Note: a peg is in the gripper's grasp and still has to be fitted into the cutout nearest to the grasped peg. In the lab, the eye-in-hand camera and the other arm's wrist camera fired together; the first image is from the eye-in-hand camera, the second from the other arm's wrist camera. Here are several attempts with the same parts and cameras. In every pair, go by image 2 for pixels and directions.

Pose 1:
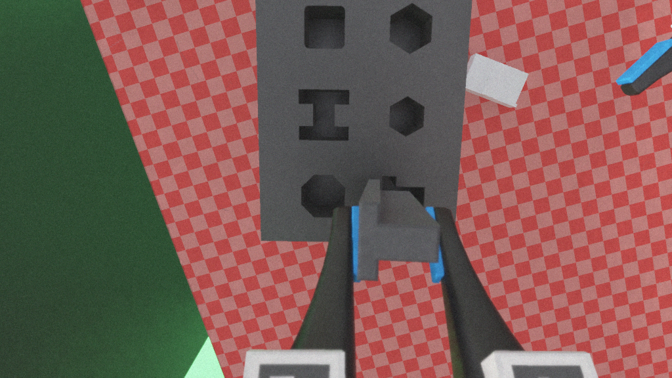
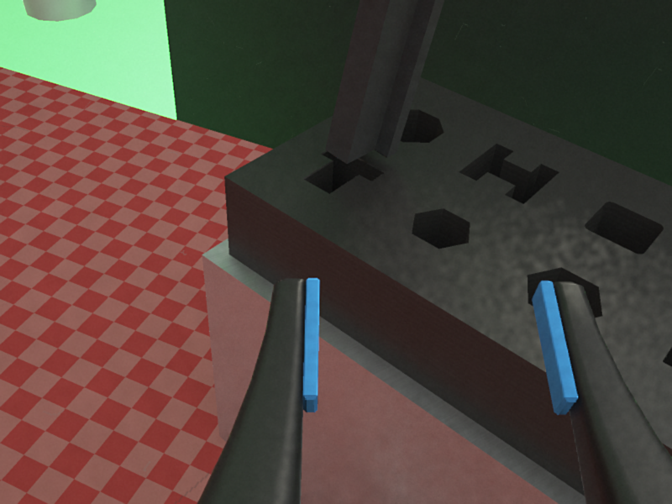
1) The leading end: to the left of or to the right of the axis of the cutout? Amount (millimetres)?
right, 4 mm
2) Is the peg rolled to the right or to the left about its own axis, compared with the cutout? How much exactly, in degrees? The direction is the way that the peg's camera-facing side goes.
0.0 deg
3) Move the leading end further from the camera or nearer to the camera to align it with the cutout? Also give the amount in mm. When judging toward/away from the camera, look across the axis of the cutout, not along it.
nearer, 5 mm
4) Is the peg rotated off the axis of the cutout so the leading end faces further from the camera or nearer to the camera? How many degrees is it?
nearer, 0.6 deg
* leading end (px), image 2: (354, 148)

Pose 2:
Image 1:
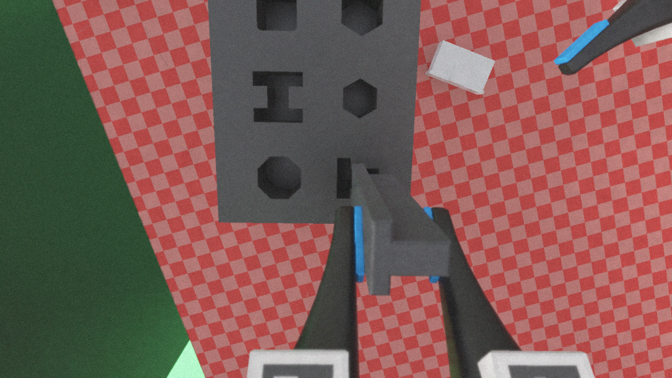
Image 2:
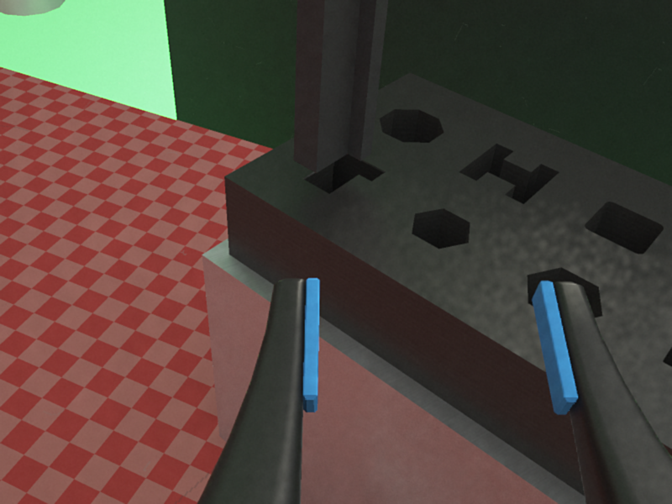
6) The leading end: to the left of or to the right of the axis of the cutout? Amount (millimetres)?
left, 3 mm
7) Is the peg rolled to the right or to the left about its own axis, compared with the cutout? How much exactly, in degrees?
0.0 deg
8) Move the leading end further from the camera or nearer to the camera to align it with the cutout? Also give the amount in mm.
further, 4 mm
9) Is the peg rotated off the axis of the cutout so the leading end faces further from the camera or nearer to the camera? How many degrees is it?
further, 0.2 deg
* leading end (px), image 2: (326, 155)

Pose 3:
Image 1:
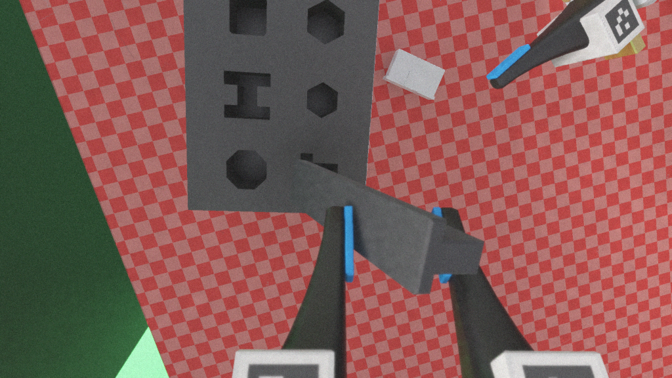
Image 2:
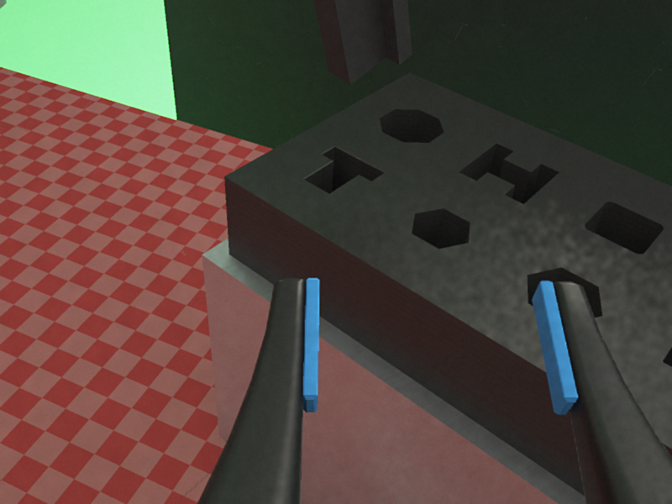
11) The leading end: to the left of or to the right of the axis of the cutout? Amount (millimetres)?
right, 4 mm
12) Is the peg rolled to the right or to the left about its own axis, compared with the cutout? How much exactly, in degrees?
left, 7.3 deg
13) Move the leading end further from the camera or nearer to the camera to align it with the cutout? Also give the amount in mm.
nearer, 3 mm
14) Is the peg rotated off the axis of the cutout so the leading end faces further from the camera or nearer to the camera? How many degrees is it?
further, 15.1 deg
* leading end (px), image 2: (364, 61)

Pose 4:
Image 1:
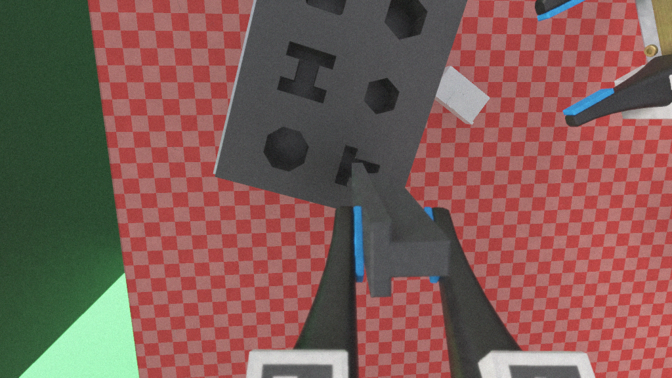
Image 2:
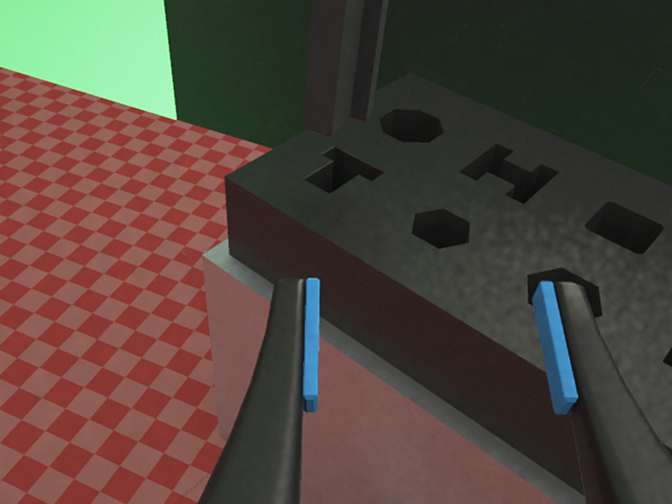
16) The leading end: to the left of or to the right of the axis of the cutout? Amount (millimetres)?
left, 3 mm
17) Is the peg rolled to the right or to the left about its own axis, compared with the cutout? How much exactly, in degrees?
right, 17.8 deg
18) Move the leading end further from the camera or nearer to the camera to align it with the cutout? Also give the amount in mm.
further, 2 mm
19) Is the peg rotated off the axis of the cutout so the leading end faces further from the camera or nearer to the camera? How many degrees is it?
nearer, 3.7 deg
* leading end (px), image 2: (329, 119)
